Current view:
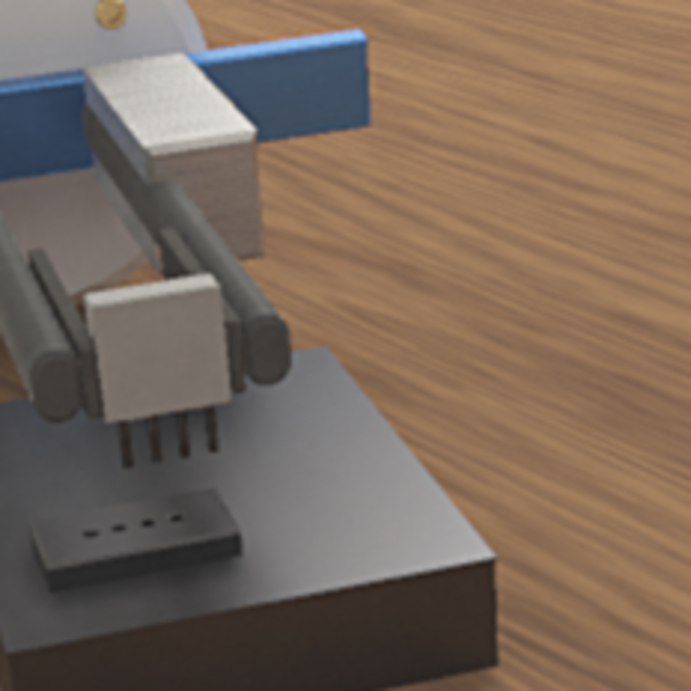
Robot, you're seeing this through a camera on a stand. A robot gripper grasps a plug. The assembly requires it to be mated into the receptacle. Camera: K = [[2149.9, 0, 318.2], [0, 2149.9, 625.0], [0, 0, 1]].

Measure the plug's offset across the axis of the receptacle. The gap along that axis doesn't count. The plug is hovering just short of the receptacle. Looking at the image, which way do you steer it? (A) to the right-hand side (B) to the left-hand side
B
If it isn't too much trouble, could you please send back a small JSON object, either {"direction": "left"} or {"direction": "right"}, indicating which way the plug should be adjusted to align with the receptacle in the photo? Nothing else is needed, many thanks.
{"direction": "left"}
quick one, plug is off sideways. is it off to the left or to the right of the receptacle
to the right
